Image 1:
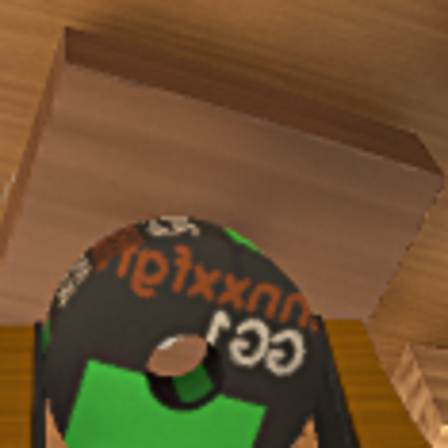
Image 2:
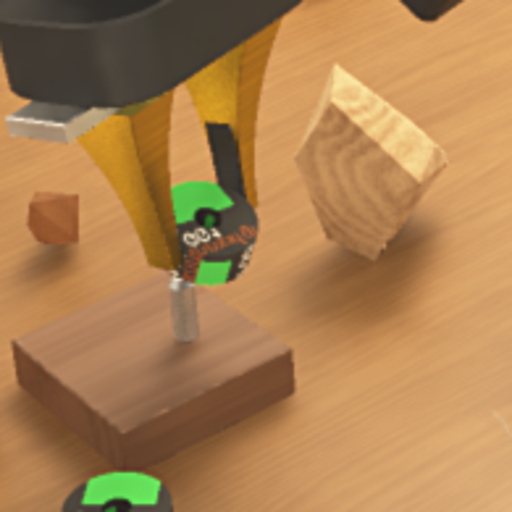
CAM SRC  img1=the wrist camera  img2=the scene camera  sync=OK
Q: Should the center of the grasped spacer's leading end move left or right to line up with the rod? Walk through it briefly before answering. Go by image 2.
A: Leading end at (199, 247), rod at (180, 277)
Gap along the axis ≈ 13.3 mm
Pushed straight on, it lands at (203, 284)
Its miss has a component of 22.0 px right
Scale that way ≈ 3.23 px/mm
Offset = 22.0 / 3.23 = 6.8 mm
Answer: Left
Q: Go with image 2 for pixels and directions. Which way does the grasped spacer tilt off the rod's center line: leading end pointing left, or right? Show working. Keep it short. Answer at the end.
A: Leading end at (199, 247)
10 mm back along its center line: (206, 225)
If it were straight, that would be at (196, 219)
The difference has a component of 8.7 px right
At about 3.3 px/mm, that's 8.7 / 3.3 = 2.6 mm
Its rear end leans asin(2.6 / 10) = 15° that way, so its leading end points left
Answer: Left
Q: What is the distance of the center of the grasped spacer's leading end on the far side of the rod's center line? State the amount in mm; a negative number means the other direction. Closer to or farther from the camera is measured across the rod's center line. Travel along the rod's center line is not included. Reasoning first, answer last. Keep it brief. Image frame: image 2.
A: Image 2: leading end at (199, 247), rod at (180, 277)
Image 1: leading end at (171, 342), rod at (160, 334)
Let g be the gap along the axis, d the offset away from image 2's camera, and s the offset to the right in image 2
s ≈ 6.8 mm
In image 2 it looks 8.3 mm out along the axis: 0.85 g + 0.53 d = 8.3
In image 1 it looks 1.2 mm across the axis (right is positive): -0.85 d - 0.53 s = 1.2
Solving: g = 13.3 mm, d = -5.7 mm
Answer: -5.7
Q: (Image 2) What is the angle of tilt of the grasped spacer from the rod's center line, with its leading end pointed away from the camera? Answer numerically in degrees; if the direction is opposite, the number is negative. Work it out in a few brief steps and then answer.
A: Leading end at (199, 247)
10 mm back along its center line: (206, 225)
If it were straight, that would be at (196, 219)
The difference has a component of 4.2 px toward the camera
At about 1.69 px/mm, that's 4.2 / 1.69 = 2.5 mm
Its rear end leans asin(2.5 / 10) = 14° that way, so its leading end points away from the camera
Answer: 14
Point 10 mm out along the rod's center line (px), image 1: (167, 379)
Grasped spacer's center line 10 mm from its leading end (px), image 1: (182, 365)
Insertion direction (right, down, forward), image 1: [0.00, -0.57, 0.82]
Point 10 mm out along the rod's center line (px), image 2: (177, 250)
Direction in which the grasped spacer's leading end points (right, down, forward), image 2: [-0.20, 0.76, 0.61]
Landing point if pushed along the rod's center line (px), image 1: (162, 282)
